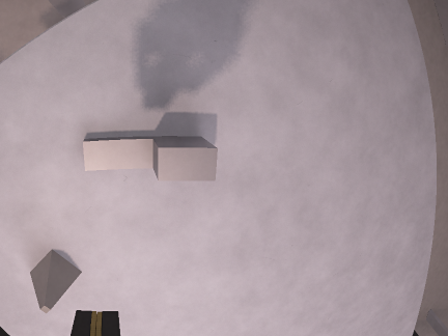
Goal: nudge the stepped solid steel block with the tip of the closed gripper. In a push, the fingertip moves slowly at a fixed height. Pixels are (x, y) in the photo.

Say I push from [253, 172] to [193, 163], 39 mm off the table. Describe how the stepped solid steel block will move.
It slides along with almost no turn.
